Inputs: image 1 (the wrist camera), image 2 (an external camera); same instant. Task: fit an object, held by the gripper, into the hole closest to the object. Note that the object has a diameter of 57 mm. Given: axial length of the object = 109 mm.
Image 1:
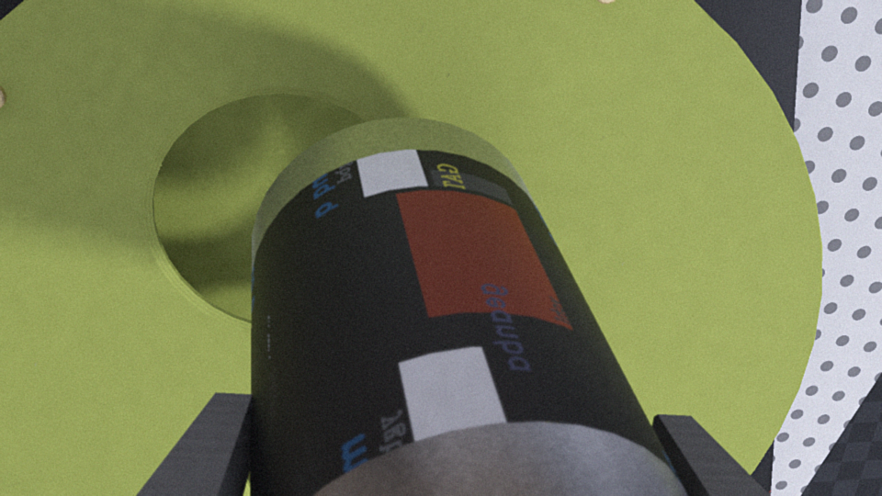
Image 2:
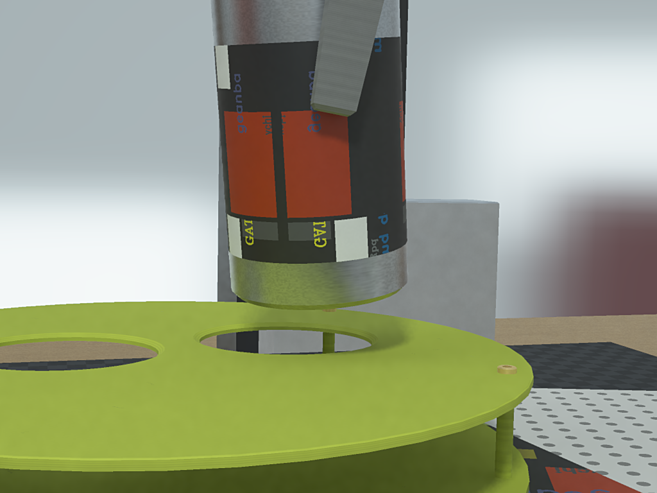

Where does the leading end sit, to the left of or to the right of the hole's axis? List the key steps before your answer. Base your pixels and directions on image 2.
Leading end at (320, 287), hole at (286, 336)
Gap along the axis ≈ 20.1 mm
Pushed straight in, it lands at (318, 349)
Its miss has a component of 32.9 px to the right
Scale that way ≈ 2.98 px/mm
Offset = 32.9 / 2.98 = 11.0 mm
=> right
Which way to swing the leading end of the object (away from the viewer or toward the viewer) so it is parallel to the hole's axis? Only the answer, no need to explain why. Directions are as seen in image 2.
toward
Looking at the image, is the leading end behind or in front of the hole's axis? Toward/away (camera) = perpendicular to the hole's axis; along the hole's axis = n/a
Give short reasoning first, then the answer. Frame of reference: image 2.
Image 2: leading end at (320, 287), hole at (286, 336)
Image 1: leading end at (395, 241), hole at (288, 223)
Let g be the gap along the axis, d the offset away from image 2's camera, and s the offset to the right in image 2
s ≈ 11.0 mm
In image 2 it looks 16.0 mm out along the axis: 0.98 g + 0.17 d = 16.0
In image 1 it looks 21.7 mm across the axis (right is positive): -1.0 d + 0.01 s = 21.7
Solving: g = 20.1 mm, d = -21.6 mm
=> in front
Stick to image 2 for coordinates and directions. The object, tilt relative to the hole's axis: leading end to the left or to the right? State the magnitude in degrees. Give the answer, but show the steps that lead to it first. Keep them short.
Leading end at (320, 287)
50 mm back along its center line: (312, 132)
If it were straight, that would be at (323, 131)
The difference has a component of 11.5 px to the left
At about 3.17 px/mm, that's 11.5 / 3.17 = 3.6 mm
Its rear end leans asin(3.6 / 50) = 4° that way, so its leading end points to the right
=> 4° right
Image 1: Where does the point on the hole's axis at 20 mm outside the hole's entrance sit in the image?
(280, 267)
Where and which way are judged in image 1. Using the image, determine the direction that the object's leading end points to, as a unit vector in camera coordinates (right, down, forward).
[-0.18, -0.56, 0.81]
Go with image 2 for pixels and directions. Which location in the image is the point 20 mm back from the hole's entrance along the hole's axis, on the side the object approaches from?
(287, 279)
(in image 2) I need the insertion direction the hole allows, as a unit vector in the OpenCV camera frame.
[-0.02, 1.00, 0.08]
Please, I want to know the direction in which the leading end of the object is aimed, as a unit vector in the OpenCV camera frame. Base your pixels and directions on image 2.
[0.05, 0.98, 0.21]
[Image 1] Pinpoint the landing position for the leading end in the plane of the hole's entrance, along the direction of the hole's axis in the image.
(392, 198)
